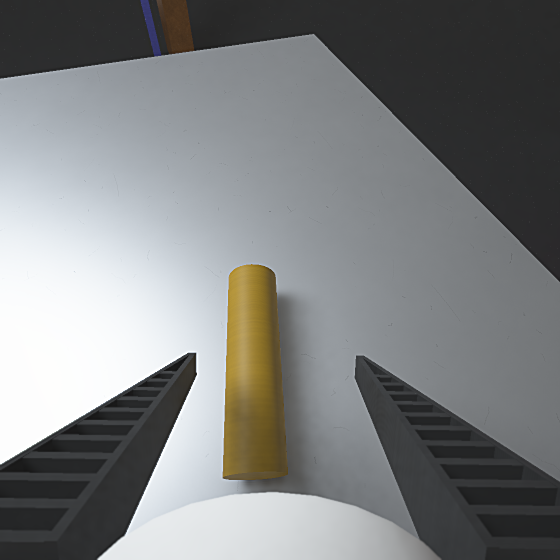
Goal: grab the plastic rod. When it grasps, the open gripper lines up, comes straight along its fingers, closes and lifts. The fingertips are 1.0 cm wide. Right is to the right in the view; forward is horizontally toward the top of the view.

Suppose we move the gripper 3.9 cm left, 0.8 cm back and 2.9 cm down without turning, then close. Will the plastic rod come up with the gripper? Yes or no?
No

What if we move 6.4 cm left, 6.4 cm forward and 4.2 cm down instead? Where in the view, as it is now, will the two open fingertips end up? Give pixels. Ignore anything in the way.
[119, 290] and [228, 292]

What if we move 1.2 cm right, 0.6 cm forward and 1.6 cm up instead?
[220, 335] and [389, 338]

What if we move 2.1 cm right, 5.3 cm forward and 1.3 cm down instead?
[252, 280] and [376, 282]

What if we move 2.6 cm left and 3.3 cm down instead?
[156, 388] and [291, 390]

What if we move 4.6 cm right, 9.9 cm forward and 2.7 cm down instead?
[295, 234] and [399, 236]

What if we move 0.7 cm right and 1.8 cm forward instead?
[216, 325] and [365, 328]
